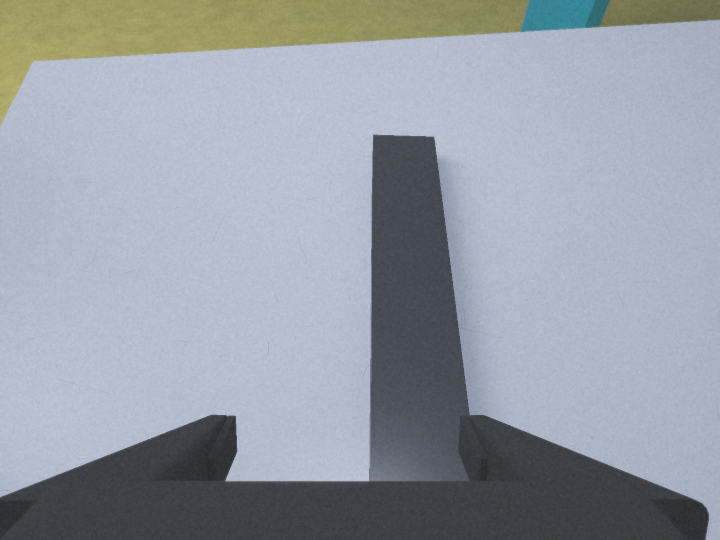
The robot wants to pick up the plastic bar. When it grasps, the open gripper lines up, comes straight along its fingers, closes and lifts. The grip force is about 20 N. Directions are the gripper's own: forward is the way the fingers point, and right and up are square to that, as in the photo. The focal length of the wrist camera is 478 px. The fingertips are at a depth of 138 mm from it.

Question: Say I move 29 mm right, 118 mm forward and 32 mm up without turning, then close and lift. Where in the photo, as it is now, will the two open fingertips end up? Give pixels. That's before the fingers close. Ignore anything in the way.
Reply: [343, 257] and [466, 258]

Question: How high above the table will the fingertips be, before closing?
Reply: 12 mm

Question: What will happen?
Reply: It's held firmly, and lifts cleanly.

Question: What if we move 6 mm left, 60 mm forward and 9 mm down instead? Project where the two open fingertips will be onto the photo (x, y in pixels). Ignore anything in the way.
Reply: [257, 376] and [411, 376]

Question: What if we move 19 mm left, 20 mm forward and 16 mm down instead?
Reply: [194, 445] and [385, 445]

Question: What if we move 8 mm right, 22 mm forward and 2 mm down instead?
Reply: [275, 403] and [466, 404]
